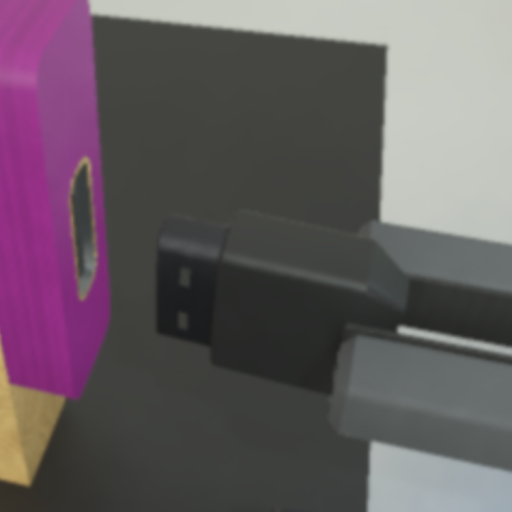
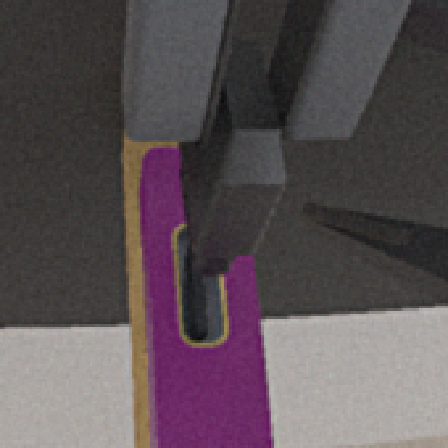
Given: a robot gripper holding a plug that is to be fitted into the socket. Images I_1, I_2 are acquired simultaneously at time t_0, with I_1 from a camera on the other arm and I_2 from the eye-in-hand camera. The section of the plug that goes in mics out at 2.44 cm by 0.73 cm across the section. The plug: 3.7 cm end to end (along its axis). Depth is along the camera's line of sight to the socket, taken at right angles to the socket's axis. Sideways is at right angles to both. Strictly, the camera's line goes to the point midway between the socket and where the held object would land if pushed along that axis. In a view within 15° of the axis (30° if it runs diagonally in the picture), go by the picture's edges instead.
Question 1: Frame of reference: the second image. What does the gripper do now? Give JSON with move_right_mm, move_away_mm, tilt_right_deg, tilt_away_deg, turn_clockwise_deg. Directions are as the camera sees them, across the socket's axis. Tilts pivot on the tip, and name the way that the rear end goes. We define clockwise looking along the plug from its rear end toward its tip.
{"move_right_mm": 2.7, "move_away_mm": -6.5, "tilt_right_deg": -1, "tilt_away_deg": -2, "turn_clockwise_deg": 2}
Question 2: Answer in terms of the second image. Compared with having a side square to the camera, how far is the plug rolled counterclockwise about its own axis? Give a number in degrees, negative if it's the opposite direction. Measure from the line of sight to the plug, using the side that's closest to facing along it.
23
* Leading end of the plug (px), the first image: (162, 275)
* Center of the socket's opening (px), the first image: (83, 231)
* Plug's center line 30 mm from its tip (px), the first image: (349, 320)
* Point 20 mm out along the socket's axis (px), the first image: (208, 255)
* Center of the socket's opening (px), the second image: (199, 282)
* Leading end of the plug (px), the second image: (204, 217)
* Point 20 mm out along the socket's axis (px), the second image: (216, 230)
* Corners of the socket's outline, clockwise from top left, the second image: (175, 226), (213, 225), (225, 342), (183, 343)
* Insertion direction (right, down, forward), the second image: [0.02, 0.55, 0.84]
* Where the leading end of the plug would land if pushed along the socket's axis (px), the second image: (195, 250)
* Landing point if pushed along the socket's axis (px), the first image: (87, 261)
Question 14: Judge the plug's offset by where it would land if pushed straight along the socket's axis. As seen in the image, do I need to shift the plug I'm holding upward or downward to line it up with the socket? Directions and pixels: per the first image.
upward
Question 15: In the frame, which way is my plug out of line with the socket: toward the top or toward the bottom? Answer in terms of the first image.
bottom
